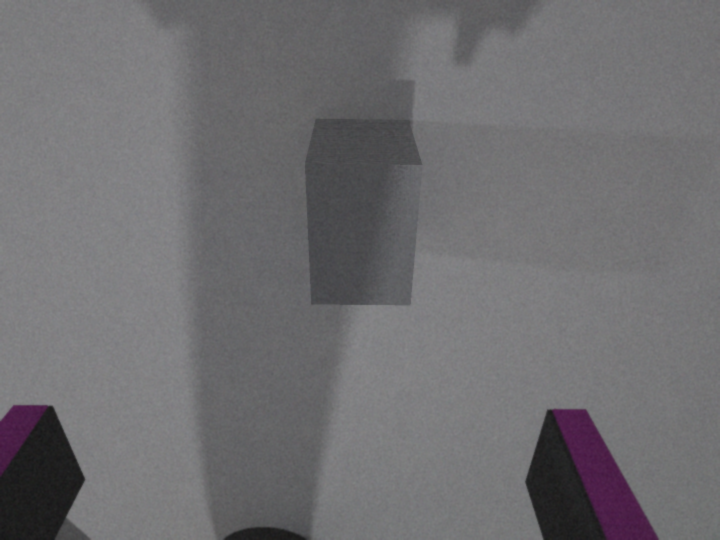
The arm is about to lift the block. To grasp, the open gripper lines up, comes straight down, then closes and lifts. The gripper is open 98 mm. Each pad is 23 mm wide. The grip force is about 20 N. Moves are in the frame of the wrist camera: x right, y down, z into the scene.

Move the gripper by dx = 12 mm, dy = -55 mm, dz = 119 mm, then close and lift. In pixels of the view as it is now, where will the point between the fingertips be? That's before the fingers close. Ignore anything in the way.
(359, 229)

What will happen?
It's held firmly, and lifts cleanly.

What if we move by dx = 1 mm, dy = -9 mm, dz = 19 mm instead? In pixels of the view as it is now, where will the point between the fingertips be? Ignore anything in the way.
(317, 382)

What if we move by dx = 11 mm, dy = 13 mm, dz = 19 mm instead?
(356, 470)
